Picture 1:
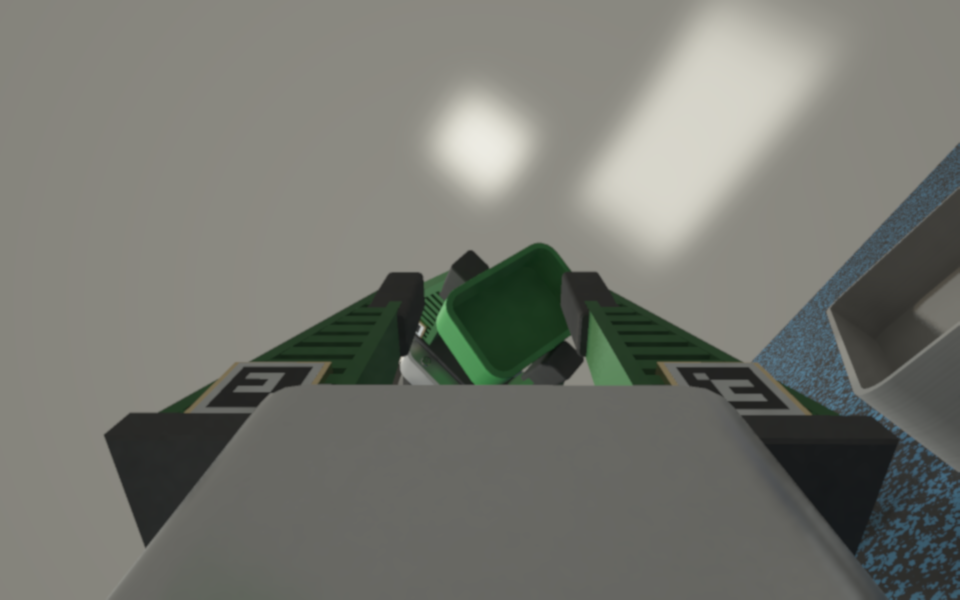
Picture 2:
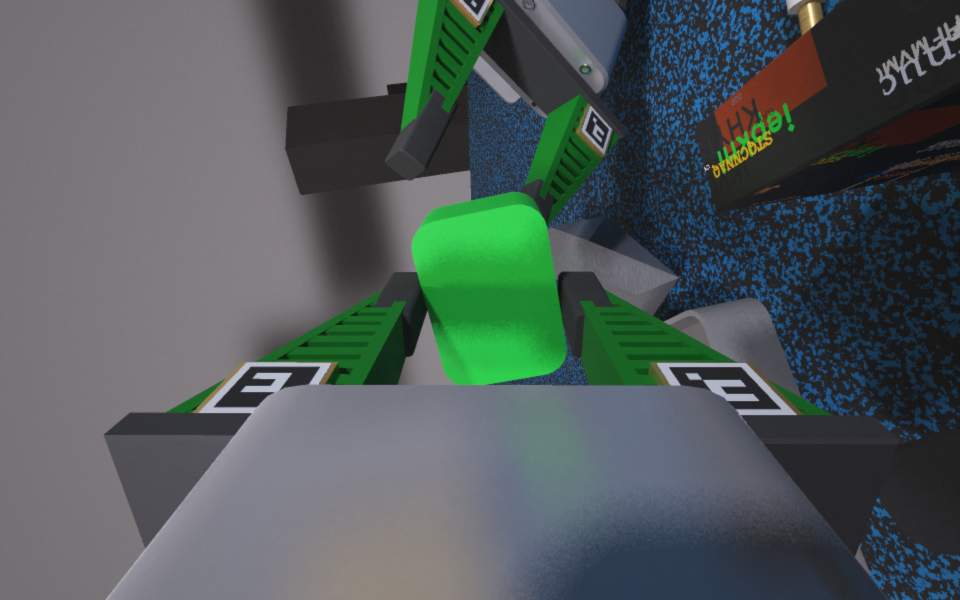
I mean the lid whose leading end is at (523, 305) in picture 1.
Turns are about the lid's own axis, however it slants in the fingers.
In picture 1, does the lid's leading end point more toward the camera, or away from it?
toward
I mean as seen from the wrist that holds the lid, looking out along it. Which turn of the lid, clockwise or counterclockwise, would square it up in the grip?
clockwise
